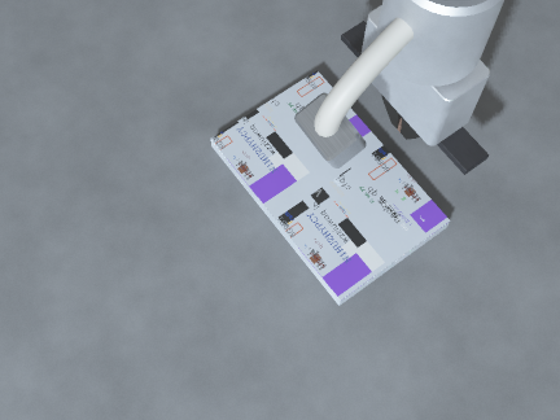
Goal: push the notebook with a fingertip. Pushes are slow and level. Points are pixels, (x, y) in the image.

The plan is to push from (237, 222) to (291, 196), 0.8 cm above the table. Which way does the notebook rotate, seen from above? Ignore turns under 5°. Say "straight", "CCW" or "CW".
straight
